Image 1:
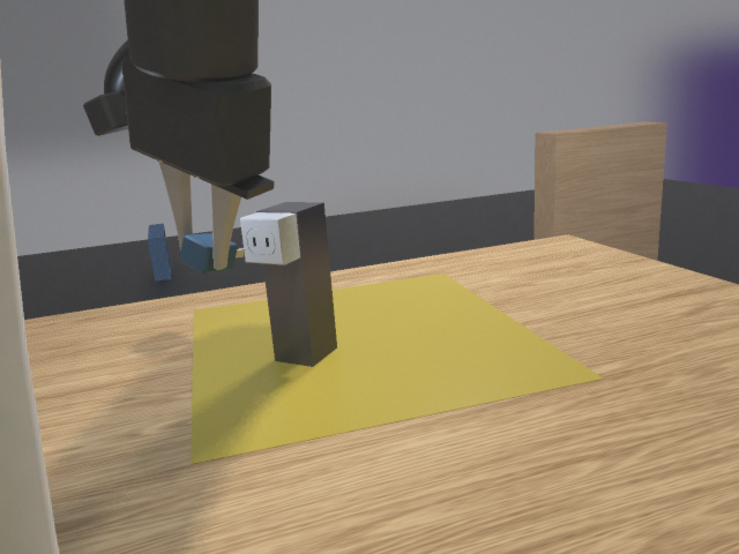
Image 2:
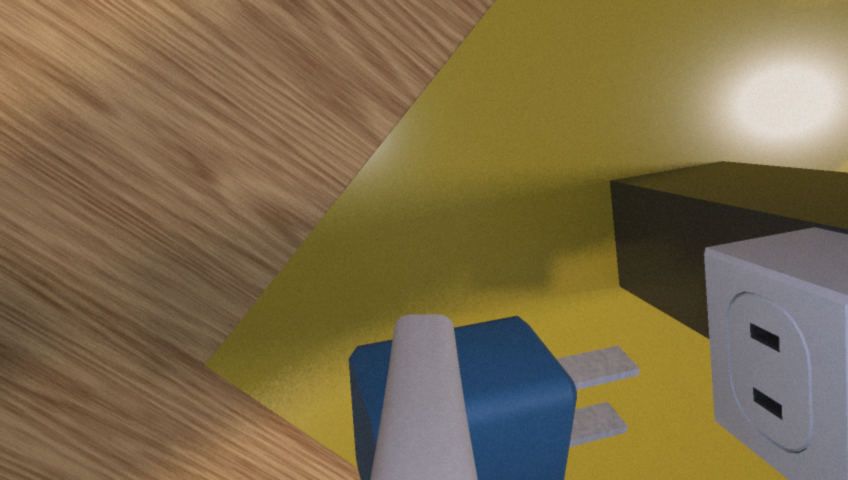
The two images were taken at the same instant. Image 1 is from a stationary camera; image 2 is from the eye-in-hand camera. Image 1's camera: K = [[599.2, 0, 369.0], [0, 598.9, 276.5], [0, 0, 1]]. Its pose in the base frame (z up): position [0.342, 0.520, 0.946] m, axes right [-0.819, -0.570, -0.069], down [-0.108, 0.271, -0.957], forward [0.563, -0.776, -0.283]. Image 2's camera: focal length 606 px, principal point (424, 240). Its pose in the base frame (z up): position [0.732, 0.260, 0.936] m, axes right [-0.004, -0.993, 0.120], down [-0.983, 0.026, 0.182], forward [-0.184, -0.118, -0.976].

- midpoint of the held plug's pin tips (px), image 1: (237, 249)
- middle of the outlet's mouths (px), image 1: (260, 242)
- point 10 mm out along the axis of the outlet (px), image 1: (253, 245)
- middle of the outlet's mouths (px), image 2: (765, 370)
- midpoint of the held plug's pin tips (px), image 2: (623, 388)
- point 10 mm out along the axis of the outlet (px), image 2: (713, 381)
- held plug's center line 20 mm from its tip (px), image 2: (518, 413)
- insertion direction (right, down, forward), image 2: [0.98, -0.17, 0.09]
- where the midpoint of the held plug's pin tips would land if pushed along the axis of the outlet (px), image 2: (766, 359)
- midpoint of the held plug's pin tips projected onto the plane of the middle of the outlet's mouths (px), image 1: (258, 241)
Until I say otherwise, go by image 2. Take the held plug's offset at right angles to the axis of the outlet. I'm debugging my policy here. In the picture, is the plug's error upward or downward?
Upward
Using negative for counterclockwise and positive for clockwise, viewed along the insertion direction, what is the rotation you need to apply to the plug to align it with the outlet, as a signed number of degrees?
-18°
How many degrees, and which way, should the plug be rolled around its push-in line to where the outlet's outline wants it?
18° counterclockwise.
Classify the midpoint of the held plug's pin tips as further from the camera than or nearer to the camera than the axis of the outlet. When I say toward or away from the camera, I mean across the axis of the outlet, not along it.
nearer
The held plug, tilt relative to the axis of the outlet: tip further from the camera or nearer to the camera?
further
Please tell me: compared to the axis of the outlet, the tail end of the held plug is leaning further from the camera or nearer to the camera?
nearer
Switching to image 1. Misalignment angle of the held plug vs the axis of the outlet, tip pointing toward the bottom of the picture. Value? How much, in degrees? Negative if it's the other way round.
+10
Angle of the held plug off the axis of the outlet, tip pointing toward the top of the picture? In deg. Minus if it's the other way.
-10
